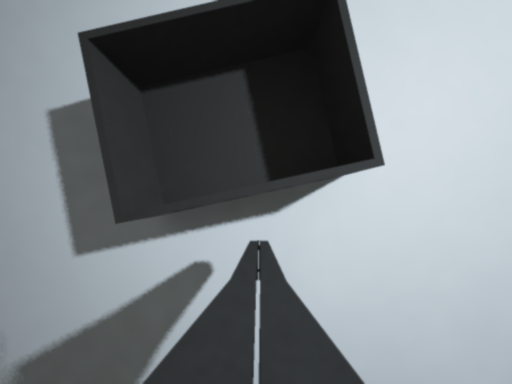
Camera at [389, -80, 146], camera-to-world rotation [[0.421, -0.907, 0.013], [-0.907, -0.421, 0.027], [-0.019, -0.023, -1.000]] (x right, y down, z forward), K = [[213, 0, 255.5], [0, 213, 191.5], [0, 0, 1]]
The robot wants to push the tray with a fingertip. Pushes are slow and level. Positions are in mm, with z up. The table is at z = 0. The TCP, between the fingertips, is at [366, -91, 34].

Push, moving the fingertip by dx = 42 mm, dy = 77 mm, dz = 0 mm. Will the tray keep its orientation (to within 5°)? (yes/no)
no

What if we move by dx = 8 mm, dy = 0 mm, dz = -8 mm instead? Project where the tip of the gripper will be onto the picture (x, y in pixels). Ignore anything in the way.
[265, 230]
